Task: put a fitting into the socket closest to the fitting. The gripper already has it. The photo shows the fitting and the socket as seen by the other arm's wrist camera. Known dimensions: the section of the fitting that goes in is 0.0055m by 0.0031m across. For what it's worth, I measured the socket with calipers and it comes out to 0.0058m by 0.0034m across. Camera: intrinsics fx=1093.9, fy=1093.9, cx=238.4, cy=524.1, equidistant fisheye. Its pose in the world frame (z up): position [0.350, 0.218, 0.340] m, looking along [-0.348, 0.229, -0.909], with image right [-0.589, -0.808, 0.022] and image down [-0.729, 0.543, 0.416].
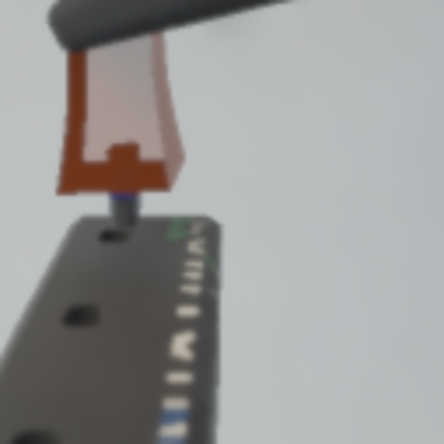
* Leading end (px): (126, 222)
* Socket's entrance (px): (115, 235)
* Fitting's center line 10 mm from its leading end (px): (121, 131)
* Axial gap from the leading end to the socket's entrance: 0.0018 m
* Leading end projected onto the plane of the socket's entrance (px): (127, 238)

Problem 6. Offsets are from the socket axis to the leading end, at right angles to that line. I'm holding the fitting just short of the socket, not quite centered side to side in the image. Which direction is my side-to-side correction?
Leftward.

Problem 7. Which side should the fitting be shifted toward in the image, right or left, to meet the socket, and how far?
Left, 1.3 mm

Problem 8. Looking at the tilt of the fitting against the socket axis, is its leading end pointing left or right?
Right

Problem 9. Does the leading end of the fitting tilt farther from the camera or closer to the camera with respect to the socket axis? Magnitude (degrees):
0.9° farther

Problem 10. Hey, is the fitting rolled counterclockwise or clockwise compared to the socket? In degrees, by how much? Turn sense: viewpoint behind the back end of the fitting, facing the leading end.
Can't tell exactly from this view: probably between 11.0° clockwise and 22.0° counterclockwise. A closer look or another angle would help.

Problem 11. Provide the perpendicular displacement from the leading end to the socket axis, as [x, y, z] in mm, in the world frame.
[1.0, 1.0, -1.3]

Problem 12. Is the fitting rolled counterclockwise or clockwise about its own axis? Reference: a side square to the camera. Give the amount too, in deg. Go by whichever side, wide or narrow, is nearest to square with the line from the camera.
Hard to tell from this view: probably between 25.0° clockwise and 7.0° counterclockwise. I'd look again from closer, or from another side.

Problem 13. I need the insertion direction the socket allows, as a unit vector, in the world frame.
[-0.79, 0.60, -0.11]

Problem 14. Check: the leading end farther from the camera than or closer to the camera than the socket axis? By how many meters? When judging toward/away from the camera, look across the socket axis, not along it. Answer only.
0.0014 m closer

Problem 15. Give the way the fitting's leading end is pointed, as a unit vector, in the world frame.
[-0.81, 0.57, -0.13]
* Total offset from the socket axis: 0.0019 m
